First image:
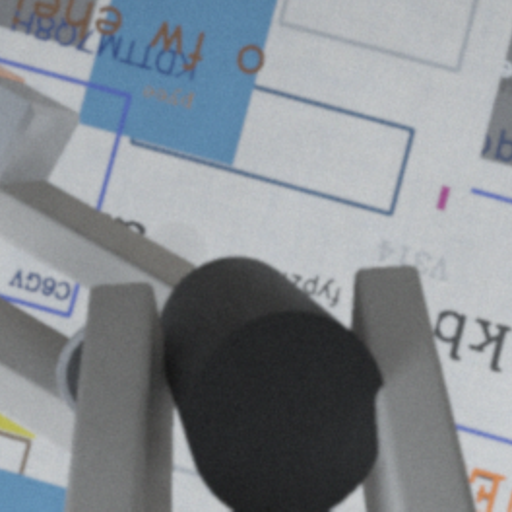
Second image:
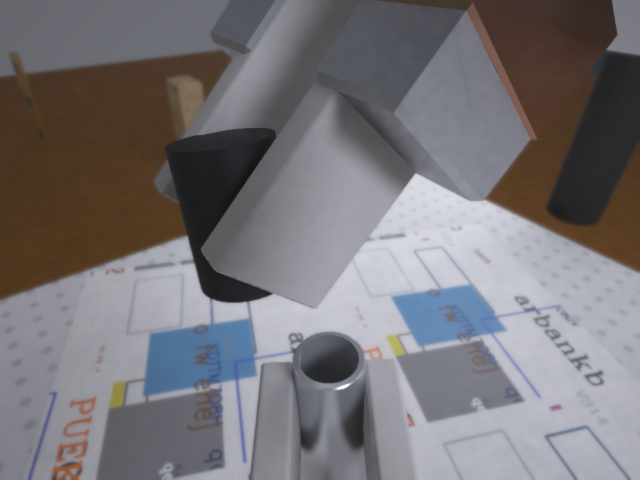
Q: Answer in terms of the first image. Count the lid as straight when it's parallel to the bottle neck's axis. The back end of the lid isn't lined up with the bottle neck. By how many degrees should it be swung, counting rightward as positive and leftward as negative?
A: -12°
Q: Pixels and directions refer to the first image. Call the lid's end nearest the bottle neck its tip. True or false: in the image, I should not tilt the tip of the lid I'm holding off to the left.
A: True
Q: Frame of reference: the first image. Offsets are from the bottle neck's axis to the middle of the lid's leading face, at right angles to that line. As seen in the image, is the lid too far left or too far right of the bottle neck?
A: Too far right
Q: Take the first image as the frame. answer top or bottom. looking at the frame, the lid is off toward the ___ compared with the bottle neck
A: top
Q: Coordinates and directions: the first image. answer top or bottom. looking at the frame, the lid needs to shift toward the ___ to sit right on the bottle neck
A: bottom
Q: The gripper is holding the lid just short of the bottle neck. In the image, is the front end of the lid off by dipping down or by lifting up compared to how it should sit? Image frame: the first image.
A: up
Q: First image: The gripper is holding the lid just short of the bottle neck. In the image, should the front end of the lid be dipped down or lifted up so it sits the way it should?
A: down
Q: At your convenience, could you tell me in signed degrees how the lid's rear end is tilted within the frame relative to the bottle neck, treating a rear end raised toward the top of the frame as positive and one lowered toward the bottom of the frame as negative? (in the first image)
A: -2°
